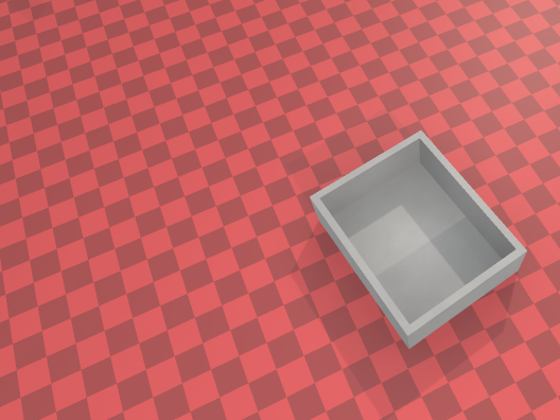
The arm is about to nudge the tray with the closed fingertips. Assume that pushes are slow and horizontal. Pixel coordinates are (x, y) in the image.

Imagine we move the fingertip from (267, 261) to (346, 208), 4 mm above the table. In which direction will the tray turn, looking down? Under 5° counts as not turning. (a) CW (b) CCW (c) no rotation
a
